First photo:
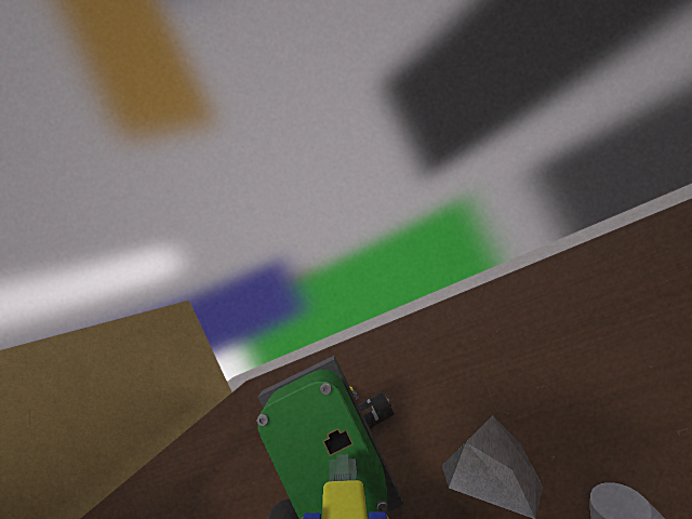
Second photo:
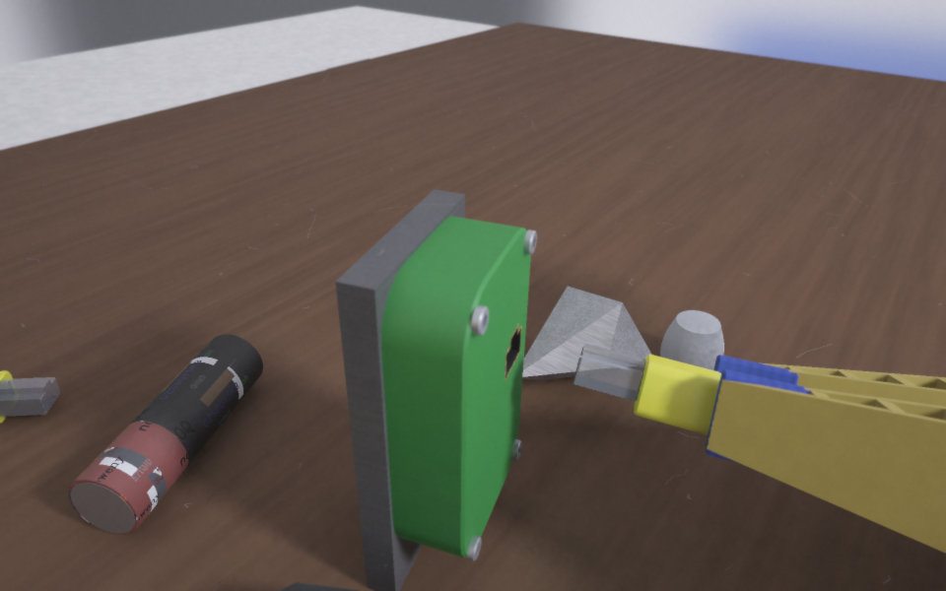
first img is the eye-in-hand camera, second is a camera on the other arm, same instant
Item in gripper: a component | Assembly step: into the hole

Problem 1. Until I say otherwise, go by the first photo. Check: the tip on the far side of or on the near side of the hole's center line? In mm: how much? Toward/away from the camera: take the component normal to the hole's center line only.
0 mm

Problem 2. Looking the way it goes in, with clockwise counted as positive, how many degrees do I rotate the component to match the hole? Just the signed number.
-26

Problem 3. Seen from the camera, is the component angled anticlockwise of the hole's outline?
No

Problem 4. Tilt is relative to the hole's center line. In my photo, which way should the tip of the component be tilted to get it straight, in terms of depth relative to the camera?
Away from the camera

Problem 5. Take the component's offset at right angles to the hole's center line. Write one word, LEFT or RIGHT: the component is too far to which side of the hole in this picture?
RIGHT
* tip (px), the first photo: (342, 465)
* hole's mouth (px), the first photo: (338, 442)
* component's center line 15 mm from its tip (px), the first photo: (343, 495)
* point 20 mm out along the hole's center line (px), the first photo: (336, 472)
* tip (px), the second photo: (578, 366)
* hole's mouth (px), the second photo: (513, 352)
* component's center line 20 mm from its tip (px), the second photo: (661, 388)
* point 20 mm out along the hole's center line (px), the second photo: (593, 370)
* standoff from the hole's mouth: 16 mm
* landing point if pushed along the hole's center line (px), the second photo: (515, 352)
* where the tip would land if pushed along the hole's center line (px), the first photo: (342, 443)
